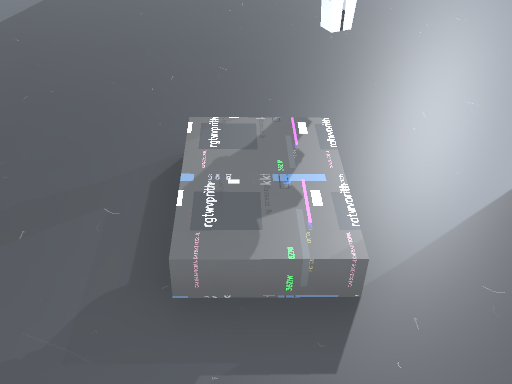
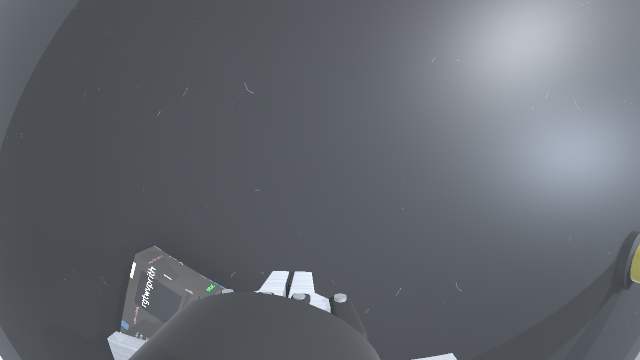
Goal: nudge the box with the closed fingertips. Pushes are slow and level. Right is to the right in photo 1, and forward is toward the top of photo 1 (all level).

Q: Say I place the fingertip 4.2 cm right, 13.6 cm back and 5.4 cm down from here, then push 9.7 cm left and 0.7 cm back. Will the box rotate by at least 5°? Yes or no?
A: No
